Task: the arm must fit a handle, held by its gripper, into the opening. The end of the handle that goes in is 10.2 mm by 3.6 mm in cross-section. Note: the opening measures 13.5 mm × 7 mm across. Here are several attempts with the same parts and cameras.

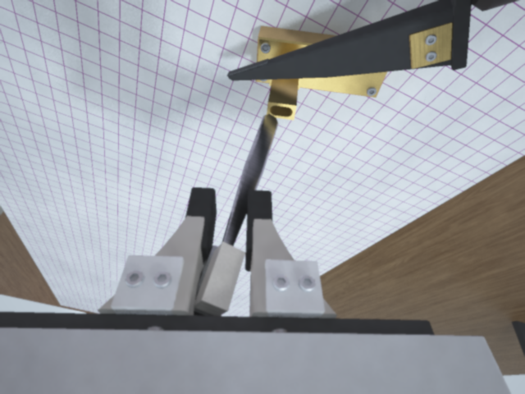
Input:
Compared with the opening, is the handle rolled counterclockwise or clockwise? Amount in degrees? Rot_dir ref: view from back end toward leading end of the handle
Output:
clockwise, 24°
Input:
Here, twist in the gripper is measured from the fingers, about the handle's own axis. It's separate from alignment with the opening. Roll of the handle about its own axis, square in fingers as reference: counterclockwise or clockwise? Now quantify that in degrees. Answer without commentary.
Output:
clockwise, 24°
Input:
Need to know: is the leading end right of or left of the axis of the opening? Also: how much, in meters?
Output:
left, 0.0048 m
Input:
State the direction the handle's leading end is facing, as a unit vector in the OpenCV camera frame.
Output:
[0.22, -0.74, 0.64]
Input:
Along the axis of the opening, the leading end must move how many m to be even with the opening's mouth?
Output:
0.0024 m

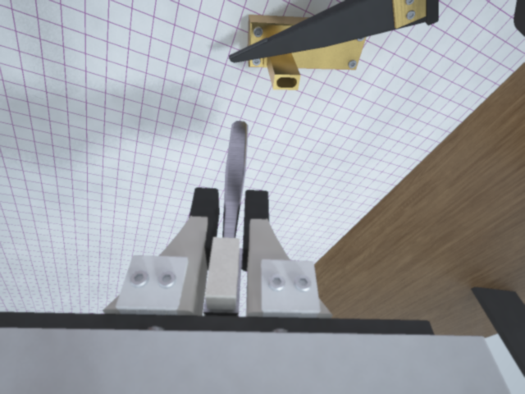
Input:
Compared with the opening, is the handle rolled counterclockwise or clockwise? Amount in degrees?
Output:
0°
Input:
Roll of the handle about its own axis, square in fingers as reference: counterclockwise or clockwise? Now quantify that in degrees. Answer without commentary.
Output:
0°
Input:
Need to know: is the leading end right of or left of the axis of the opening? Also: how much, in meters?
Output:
left, 0.0331 m
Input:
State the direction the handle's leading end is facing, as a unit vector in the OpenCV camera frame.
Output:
[0.00, -0.70, 0.71]
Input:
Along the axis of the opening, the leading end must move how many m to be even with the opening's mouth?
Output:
0.0244 m

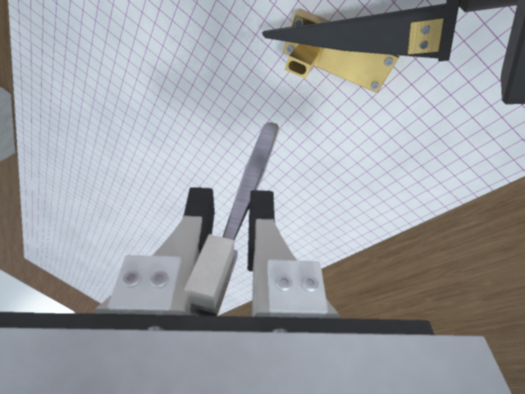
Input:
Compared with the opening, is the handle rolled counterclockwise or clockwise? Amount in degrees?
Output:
counterclockwise, 11°
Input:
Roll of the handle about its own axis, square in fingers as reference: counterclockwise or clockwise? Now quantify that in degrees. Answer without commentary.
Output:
0°
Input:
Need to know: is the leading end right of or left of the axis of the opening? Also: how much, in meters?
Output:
left, 0.0005 m
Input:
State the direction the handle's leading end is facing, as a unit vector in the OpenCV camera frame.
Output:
[0.22, -0.68, 0.69]
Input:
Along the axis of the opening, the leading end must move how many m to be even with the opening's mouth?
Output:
0.0557 m

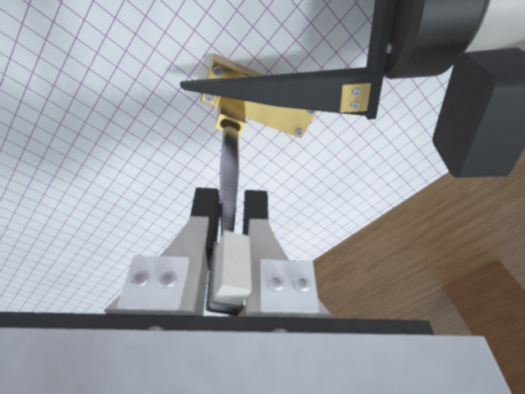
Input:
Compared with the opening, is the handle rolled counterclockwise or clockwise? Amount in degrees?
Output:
0°
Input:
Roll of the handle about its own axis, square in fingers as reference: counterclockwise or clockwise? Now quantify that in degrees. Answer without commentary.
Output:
clockwise, 19°
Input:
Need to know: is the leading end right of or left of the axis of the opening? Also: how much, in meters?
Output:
right, 0.0005 m
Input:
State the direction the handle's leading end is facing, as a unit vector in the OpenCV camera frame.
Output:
[-0.06, -0.65, 0.76]
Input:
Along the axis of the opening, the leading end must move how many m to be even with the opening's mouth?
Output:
0.0037 m

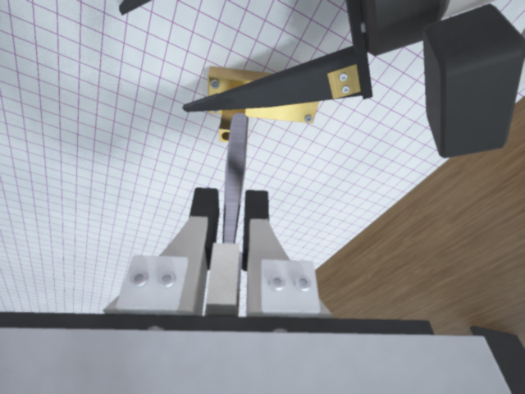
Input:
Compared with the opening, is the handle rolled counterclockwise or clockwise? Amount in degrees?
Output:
counterclockwise, 3°
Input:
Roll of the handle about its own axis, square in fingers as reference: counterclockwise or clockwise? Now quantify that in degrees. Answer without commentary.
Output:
0°
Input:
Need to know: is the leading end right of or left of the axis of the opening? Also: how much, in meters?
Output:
right, 0.0044 m
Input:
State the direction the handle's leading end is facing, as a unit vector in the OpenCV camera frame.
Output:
[0.00, -0.75, 0.66]
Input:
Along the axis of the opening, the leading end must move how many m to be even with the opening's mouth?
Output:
0.0110 m

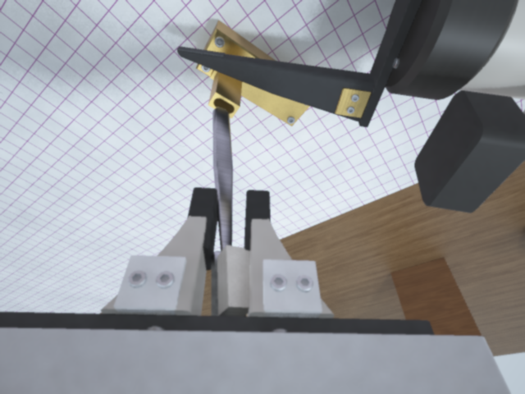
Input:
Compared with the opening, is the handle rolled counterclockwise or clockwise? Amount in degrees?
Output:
counterclockwise, 7°
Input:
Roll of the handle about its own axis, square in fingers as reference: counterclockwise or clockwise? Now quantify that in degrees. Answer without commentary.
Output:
clockwise, 23°
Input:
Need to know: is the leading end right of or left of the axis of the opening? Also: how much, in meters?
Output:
left, 0.0014 m
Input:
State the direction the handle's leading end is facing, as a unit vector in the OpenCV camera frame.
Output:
[-0.11, -0.78, 0.61]
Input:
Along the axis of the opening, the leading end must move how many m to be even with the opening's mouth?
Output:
0.0075 m

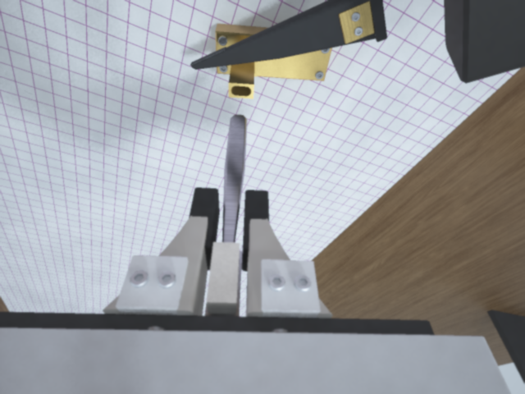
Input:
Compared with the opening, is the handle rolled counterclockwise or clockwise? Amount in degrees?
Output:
0°
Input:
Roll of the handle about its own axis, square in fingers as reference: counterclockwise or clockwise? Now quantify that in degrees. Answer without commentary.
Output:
0°
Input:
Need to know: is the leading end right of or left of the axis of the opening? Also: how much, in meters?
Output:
0.0000 m
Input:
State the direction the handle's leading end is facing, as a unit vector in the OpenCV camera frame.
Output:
[-0.01, -0.75, 0.67]
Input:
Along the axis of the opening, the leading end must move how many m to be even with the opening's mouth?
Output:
0.0295 m

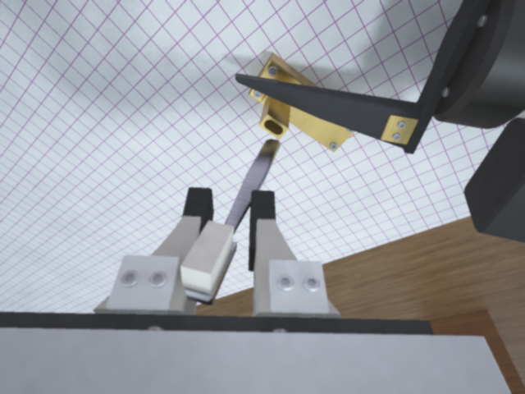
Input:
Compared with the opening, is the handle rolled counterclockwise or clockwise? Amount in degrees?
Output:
counterclockwise, 29°
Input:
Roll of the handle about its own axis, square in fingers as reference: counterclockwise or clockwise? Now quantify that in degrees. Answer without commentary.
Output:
clockwise, 2°
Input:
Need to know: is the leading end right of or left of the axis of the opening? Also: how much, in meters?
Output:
right, 0.0017 m
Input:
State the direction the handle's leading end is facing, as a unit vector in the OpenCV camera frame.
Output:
[0.24, -0.56, 0.80]
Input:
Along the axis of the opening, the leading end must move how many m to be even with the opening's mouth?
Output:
0.0102 m
